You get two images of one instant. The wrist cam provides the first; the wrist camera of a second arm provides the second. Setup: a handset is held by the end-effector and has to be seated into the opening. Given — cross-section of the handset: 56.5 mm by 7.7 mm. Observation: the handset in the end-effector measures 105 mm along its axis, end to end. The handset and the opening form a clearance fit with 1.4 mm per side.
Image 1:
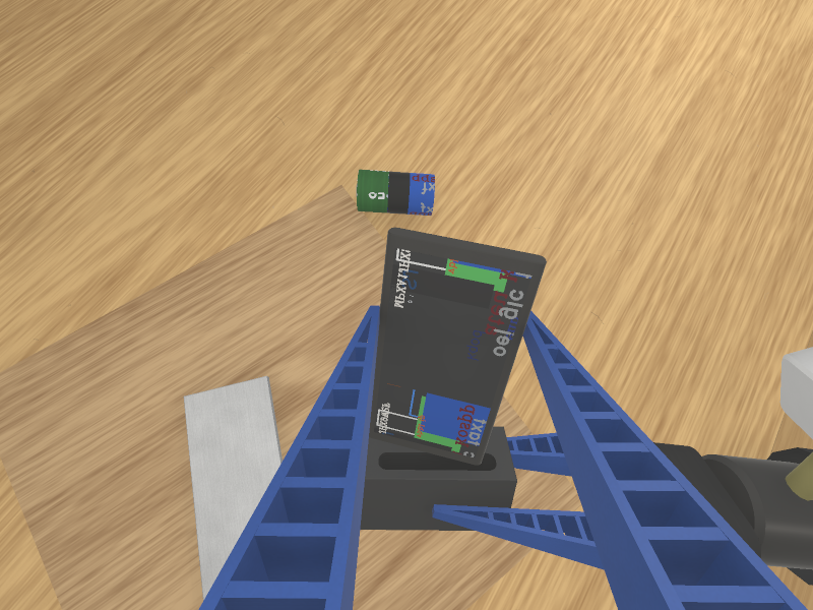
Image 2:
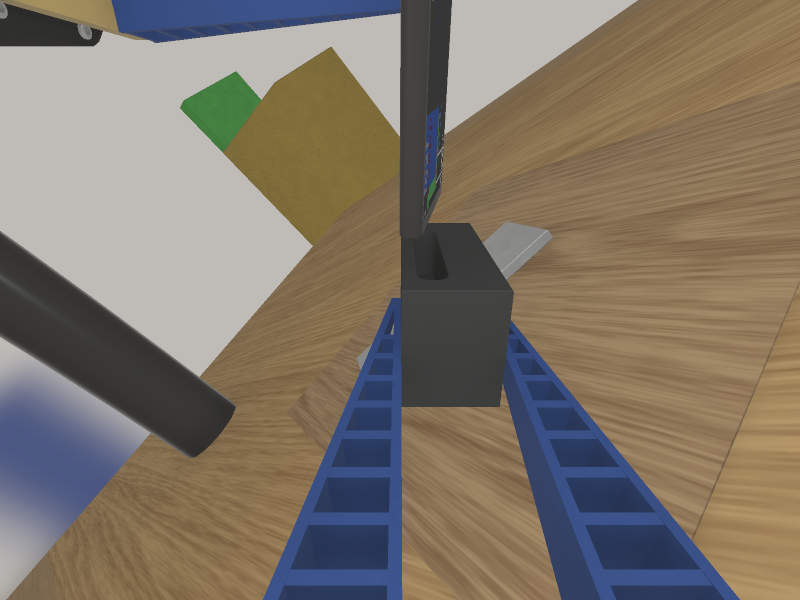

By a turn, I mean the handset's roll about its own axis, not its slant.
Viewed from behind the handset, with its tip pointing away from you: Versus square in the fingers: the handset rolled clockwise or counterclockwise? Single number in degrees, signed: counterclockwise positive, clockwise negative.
-12

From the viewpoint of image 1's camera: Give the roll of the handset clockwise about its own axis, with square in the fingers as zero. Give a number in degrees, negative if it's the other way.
12

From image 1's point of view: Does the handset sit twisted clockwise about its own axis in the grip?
Yes

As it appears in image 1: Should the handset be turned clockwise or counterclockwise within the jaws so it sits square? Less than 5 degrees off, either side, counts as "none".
Counterclockwise
